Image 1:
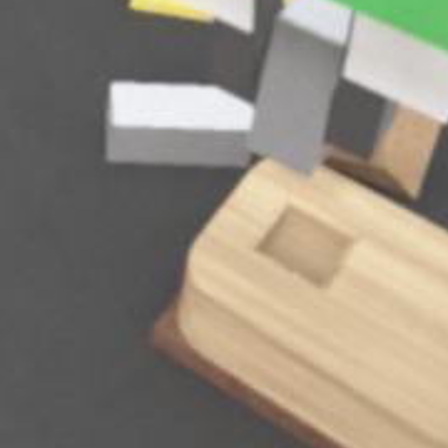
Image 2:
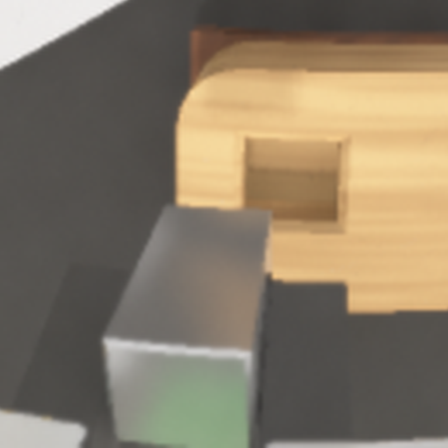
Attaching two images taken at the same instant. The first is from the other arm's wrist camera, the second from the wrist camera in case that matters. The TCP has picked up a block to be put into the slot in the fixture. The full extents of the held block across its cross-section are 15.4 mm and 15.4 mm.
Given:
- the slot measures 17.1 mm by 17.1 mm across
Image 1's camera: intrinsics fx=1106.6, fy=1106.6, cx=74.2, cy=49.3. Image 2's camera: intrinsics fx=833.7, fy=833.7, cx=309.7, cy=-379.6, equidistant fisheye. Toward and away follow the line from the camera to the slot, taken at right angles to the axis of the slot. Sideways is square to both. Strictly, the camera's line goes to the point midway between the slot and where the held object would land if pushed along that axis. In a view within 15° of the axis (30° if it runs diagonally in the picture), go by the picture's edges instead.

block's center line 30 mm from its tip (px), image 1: x=320, y=45
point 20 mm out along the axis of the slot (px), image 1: x=323, y=185
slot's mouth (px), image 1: x=305, y=238
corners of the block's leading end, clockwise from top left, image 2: x=170, y=206, x=268, y=211, x=269, y=289, x=174, y=284
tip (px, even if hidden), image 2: x=220, y=249
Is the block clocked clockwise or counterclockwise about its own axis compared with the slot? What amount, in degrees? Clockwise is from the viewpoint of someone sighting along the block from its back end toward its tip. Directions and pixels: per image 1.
counterclockwise, 2°
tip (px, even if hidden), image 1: x=292, y=142
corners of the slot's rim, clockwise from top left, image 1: x=290, y=197, x=355, y=233, x=322, y=283, x=255, y=244
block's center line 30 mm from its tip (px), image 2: x=191, y=355
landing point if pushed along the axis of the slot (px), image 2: x=238, y=182
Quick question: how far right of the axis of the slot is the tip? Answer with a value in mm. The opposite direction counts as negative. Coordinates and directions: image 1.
-9
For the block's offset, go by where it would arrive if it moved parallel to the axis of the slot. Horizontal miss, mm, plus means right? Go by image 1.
-9 mm
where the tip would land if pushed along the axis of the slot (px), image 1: x=270, y=219
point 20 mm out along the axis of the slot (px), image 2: x=285, y=230
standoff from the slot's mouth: 28 mm
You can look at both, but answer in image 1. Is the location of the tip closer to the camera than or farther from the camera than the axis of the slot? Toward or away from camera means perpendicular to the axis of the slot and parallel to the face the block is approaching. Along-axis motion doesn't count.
farther
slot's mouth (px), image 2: x=290, y=184
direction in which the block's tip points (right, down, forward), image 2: [0.01, 0.27, 0.96]
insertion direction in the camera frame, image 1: [-0.05, 0.71, 0.71]
